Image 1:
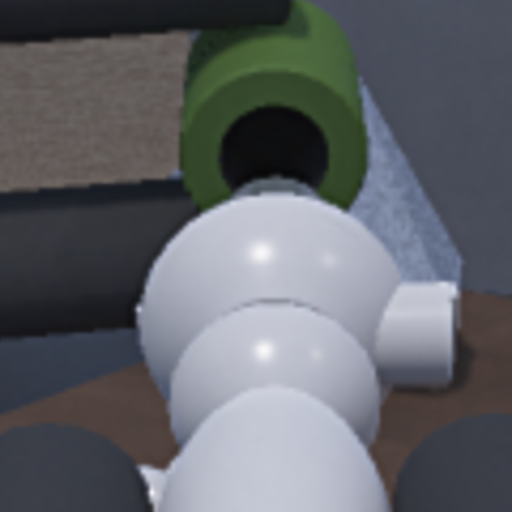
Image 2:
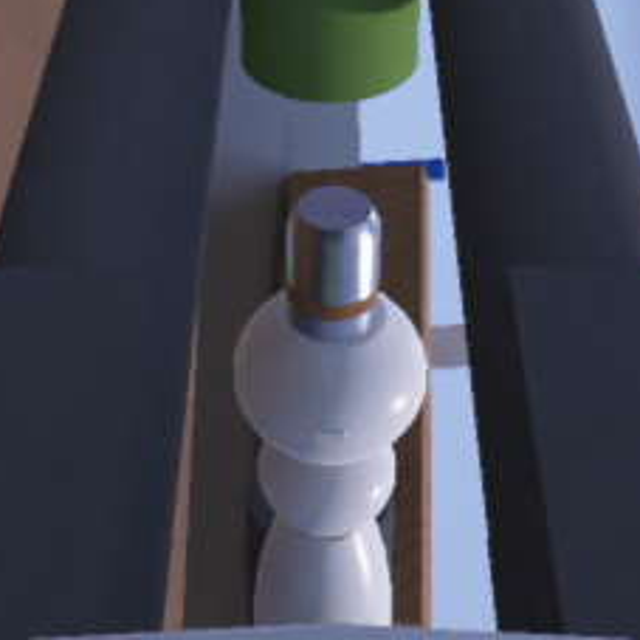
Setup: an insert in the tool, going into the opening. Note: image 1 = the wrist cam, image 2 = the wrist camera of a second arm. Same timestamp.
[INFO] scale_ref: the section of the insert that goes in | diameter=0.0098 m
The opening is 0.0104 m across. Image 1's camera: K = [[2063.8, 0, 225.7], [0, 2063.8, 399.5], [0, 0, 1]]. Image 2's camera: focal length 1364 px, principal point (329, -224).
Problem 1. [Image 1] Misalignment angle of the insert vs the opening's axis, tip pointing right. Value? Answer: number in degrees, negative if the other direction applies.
0.9

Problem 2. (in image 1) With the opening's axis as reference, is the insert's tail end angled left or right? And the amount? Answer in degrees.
0.9° left

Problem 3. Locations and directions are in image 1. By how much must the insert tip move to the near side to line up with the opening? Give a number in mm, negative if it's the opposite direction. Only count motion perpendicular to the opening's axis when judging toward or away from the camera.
-1

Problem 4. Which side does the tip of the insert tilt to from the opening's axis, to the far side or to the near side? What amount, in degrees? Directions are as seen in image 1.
1.5° to the near side
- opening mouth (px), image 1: (274, 157)
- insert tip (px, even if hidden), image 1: (275, 222)
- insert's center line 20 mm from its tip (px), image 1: (275, 325)
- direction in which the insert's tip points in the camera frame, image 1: [0.02, -0.48, 0.88]
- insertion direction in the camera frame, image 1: [0.01, -0.46, 0.89]
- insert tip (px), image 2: (334, 207)
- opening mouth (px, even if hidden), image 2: (329, 60)
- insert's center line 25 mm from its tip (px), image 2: (328, 406)
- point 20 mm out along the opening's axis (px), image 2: (329, 230)
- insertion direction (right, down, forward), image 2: [0.00, -0.96, -0.29]
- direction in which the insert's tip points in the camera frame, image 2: [0.03, -0.96, -0.27]
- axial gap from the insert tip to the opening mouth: 17 mm
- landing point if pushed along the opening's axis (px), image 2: (334, 60)
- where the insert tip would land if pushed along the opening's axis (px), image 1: (273, 152)
